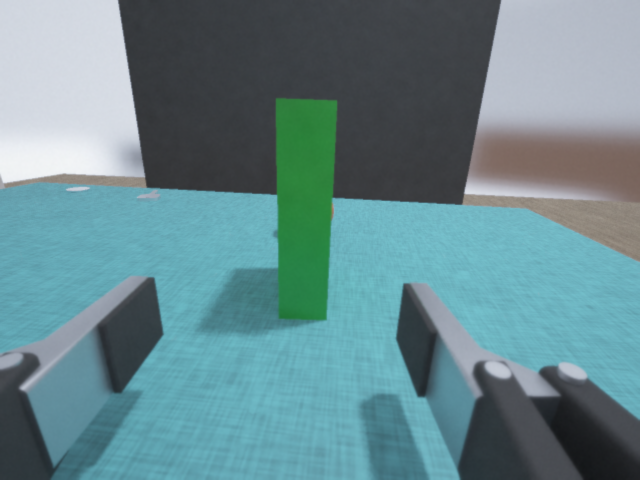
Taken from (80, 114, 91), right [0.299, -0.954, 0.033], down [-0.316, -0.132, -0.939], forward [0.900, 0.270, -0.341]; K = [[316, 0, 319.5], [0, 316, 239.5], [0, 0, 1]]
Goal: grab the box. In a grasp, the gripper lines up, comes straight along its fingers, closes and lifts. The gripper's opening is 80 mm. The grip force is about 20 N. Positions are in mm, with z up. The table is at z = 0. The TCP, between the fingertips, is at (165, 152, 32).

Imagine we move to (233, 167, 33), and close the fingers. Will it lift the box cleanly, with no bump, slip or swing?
Yes.

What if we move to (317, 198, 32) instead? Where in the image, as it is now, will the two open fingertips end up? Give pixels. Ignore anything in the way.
(255, 200) and (354, 203)

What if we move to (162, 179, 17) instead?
(98, 331) and (318, 335)
